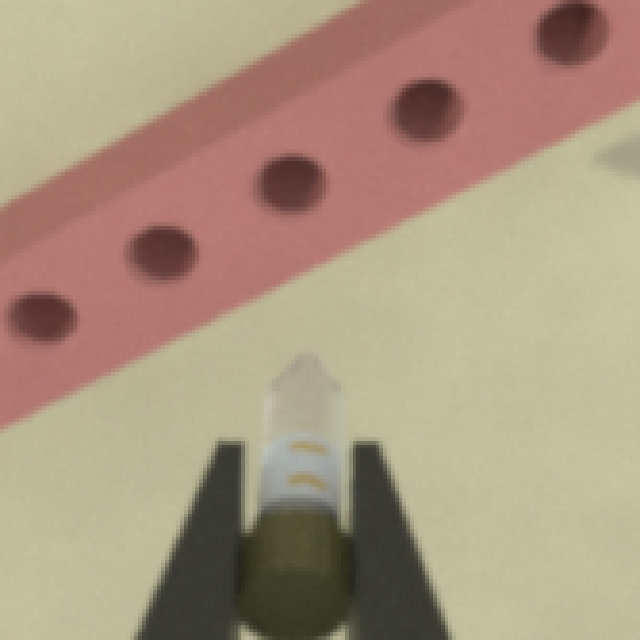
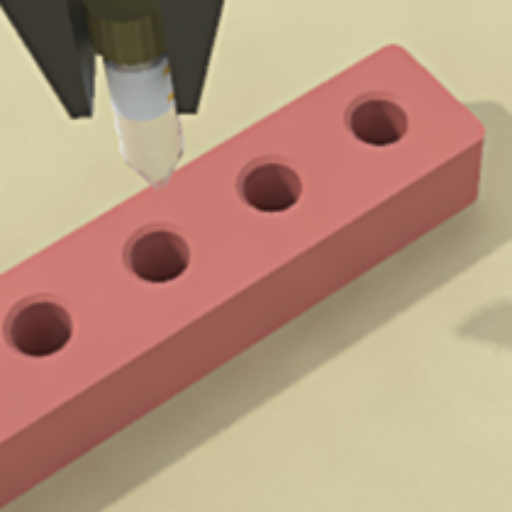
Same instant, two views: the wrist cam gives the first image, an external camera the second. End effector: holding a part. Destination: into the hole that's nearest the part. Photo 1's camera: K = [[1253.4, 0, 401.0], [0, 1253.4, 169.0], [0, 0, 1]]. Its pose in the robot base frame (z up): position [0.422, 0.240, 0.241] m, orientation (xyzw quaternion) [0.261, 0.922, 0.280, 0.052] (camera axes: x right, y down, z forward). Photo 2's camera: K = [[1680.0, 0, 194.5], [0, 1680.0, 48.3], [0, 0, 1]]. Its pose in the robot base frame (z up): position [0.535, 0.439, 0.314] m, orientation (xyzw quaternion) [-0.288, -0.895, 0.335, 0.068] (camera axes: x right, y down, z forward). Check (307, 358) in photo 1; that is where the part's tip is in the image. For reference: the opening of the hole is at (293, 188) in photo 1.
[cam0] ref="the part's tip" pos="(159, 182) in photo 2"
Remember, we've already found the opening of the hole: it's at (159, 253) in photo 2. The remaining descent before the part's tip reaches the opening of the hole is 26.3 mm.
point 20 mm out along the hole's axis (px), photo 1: (289, 283)
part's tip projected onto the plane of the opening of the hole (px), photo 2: (174, 286)
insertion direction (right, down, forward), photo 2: [0.07, 0.64, 0.77]
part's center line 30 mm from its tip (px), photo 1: (296, 555)
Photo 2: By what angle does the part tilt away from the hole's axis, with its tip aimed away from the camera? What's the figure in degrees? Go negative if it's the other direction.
-4
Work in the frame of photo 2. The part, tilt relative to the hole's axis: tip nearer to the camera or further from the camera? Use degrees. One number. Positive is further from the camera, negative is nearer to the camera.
-4
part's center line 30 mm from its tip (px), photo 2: (131, 28)
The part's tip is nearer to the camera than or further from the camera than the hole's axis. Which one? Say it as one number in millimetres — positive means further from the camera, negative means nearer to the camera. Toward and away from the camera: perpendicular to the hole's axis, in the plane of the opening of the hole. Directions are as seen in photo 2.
-6.2
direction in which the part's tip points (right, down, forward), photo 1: [-0.03, -0.49, 0.87]
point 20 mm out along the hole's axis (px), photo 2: (146, 174)
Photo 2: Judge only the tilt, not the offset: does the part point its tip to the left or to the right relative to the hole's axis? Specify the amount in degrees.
right, 1°
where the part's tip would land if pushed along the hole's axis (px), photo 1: (310, 226)
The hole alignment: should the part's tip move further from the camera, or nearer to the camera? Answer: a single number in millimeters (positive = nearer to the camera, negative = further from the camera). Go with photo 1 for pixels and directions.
5.9
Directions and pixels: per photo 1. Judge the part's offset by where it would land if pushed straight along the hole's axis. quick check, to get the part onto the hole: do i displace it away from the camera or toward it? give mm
toward the camera, 5.9 mm
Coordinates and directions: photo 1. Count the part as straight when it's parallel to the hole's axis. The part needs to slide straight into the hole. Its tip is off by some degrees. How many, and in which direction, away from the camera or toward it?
3 degrees, away from the camera.
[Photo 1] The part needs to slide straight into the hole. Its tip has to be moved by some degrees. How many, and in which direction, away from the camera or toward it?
3 degrees, toward the camera.
